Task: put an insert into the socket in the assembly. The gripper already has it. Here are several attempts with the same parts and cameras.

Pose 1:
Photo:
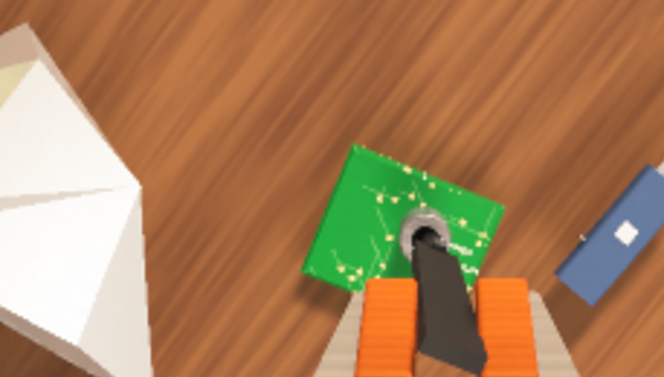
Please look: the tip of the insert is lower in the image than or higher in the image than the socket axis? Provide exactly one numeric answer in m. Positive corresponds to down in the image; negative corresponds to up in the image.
0.0008

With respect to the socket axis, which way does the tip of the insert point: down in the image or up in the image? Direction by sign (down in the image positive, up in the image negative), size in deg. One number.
0

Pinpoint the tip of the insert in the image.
(432, 244)

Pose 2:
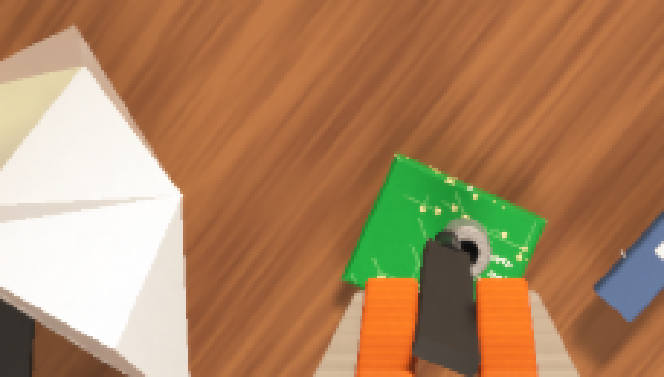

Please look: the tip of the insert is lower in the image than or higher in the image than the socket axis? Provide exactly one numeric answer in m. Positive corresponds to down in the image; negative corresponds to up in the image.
-0.0021

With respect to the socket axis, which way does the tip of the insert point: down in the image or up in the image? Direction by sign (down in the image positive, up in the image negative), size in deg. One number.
0

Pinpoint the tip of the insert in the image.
(446, 241)

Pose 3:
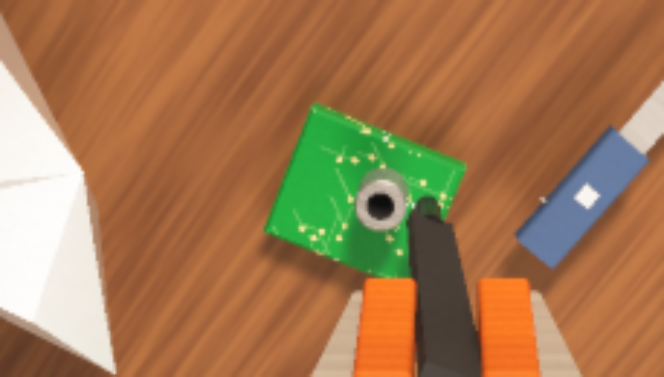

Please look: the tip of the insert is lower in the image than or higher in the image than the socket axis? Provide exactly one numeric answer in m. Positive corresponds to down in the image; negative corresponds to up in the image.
-0.0001

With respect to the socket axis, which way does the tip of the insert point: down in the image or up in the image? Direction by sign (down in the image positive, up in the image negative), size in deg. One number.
-1

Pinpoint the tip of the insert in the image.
(427, 207)

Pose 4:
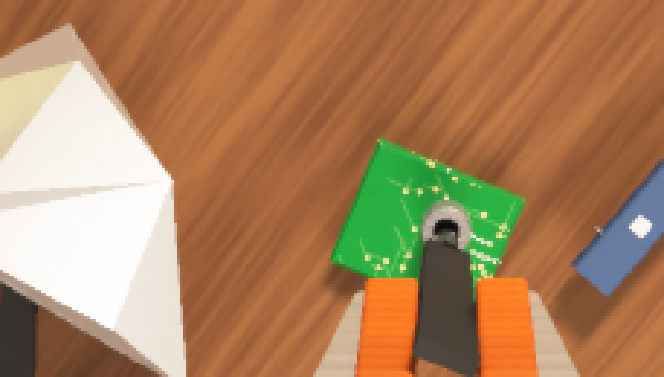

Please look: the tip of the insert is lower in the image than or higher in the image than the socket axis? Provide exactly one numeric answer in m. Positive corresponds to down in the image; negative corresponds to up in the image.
0.0000

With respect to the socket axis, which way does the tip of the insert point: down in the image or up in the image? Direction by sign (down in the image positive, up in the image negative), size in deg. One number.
0

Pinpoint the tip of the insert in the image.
(446, 241)

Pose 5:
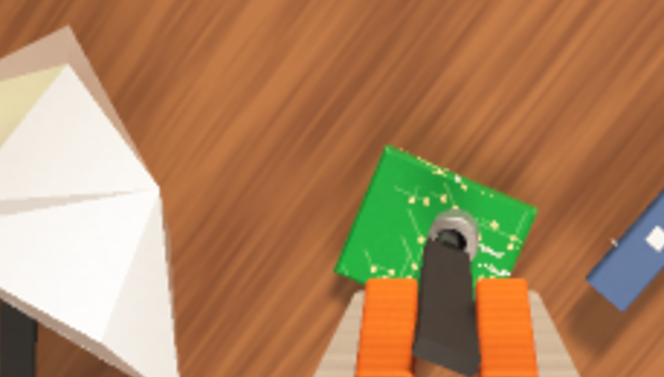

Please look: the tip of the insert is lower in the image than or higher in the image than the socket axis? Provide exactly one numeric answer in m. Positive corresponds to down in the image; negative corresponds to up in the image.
-0.0005

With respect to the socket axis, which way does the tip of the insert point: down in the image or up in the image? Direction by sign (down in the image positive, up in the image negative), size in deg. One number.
0

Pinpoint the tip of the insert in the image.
(446, 241)

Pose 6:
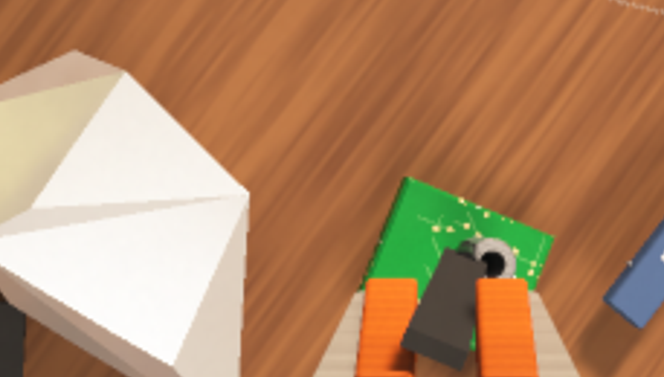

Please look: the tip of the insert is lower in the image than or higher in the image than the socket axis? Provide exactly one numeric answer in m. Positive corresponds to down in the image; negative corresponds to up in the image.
-0.0022

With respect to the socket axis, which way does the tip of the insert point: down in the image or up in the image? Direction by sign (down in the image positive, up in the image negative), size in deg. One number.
-5

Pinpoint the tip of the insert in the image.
(466, 253)

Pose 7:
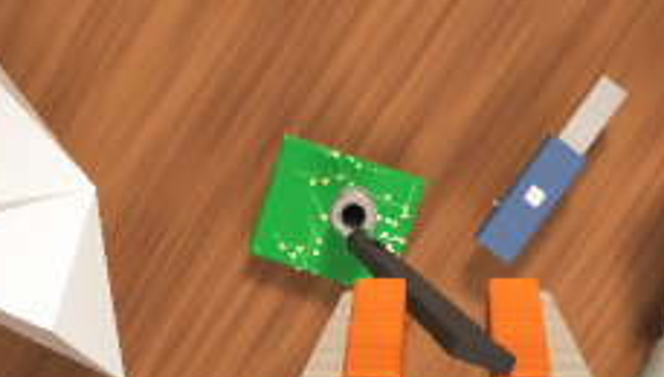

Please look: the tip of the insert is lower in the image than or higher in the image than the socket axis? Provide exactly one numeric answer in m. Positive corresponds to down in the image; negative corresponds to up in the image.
0.0002

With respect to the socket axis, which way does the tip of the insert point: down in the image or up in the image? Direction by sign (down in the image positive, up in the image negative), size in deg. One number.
0

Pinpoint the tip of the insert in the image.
(359, 240)

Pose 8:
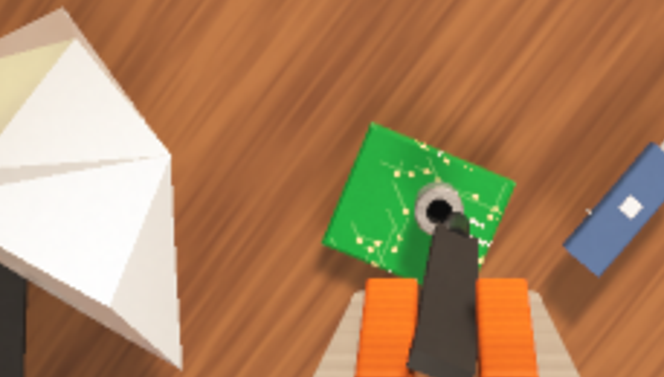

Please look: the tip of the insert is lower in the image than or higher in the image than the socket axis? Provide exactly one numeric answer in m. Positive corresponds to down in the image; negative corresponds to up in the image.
0.0005

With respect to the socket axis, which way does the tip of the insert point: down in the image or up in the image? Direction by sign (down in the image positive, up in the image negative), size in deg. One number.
-4

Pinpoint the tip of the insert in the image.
(456, 223)
